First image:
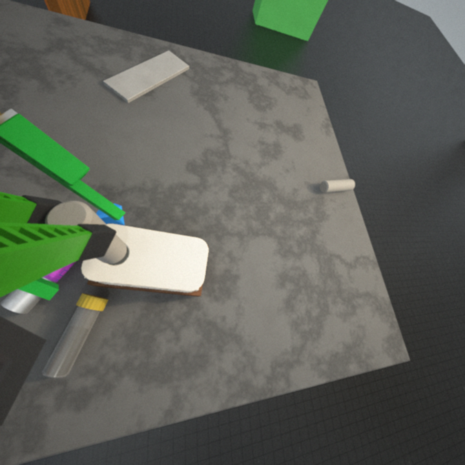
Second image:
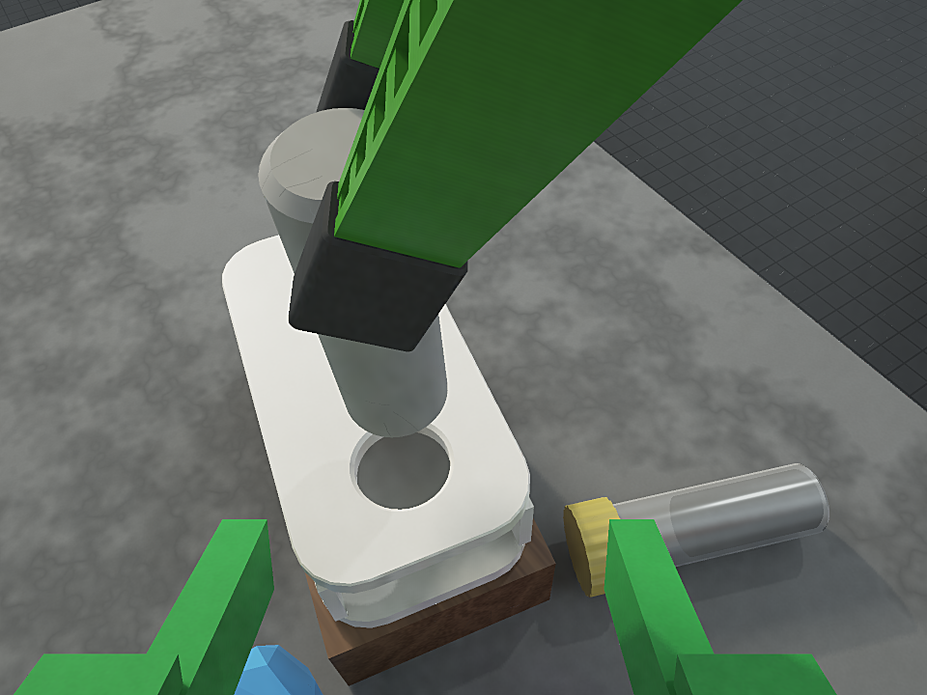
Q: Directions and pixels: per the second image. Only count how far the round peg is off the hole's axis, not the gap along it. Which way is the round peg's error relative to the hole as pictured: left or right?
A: Right

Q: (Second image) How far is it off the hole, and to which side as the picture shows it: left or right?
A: 2.0 mm to the right

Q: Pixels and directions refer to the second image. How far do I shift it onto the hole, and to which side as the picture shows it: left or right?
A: 2.0 mm to the left

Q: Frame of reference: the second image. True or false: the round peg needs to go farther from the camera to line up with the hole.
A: False

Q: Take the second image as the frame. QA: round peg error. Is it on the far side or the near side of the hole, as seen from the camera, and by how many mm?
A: Far side, 4.5 mm

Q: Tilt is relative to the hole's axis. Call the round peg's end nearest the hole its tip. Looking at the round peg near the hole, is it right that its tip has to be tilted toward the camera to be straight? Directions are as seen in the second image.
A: Yes
